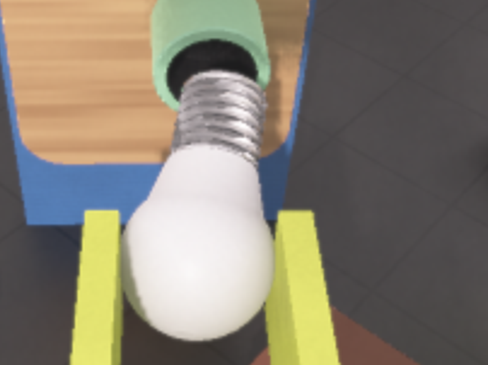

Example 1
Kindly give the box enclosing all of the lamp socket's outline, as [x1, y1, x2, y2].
[165, 39, 257, 111]
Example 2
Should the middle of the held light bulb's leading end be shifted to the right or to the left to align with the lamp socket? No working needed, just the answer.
Left
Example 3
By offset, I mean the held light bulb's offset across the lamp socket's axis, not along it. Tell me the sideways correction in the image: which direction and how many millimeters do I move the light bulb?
Left, 2 mm
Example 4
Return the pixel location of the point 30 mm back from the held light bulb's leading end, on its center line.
[195, 268]
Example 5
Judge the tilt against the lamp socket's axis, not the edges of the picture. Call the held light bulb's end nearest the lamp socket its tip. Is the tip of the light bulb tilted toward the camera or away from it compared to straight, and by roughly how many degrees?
Toward the camera, 15°
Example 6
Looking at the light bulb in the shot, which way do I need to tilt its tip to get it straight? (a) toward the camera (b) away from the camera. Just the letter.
b
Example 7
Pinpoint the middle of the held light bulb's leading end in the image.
[224, 94]
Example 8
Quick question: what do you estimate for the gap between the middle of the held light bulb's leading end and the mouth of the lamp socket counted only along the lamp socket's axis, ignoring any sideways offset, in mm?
4 mm
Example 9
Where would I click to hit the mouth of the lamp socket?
[211, 76]
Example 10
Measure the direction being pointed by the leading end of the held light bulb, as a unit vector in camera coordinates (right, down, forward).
[0.16, -0.88, 0.46]
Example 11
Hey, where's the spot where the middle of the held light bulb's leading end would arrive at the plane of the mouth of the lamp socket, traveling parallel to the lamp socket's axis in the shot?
[222, 79]
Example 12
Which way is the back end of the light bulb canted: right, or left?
It's canted left.
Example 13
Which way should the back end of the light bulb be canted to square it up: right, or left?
It should be canted right.
